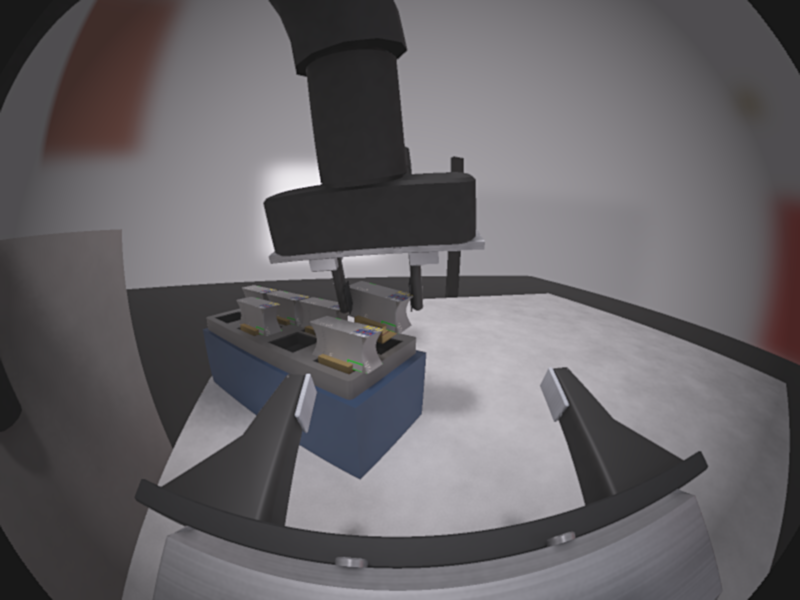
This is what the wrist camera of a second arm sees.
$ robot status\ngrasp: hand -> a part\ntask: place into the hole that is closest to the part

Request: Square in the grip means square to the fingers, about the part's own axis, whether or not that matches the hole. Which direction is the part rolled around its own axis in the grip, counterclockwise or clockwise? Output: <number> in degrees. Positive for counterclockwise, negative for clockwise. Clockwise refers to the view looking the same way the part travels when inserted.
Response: -28

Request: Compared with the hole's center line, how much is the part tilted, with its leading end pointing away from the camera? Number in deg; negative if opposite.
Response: 8

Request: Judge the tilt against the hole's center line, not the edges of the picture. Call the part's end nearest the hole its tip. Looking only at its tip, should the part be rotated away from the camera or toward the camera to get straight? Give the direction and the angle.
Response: Toward the camera, 8°

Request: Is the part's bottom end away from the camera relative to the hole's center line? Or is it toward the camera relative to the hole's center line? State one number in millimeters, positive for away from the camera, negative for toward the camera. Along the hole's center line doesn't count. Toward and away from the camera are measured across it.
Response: 3.6

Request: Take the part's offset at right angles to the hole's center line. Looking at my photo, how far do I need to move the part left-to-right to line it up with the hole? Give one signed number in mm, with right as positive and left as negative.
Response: -2.3 mm

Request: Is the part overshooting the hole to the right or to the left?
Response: right
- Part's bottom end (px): (378, 332)
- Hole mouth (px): (375, 343)
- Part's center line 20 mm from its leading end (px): (378, 306)
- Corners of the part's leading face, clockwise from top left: (355, 333), (375, 322), (400, 331), (382, 343)
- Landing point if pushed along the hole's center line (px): (378, 341)
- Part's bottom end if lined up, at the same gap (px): (375, 334)
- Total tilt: 8°
